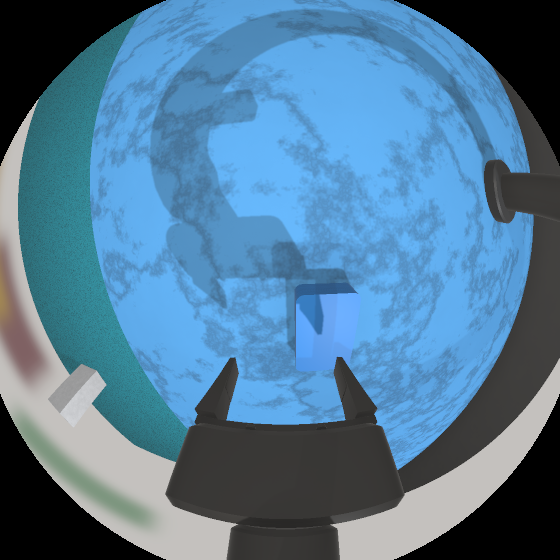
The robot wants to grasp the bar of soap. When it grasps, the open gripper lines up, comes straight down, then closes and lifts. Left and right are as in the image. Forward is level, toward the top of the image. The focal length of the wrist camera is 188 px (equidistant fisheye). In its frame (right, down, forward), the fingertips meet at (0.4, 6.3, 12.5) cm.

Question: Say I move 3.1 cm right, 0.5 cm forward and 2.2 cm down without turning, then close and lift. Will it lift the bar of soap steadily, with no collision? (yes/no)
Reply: no

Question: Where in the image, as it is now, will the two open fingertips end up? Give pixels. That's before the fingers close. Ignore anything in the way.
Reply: (279, 344) and (364, 340)
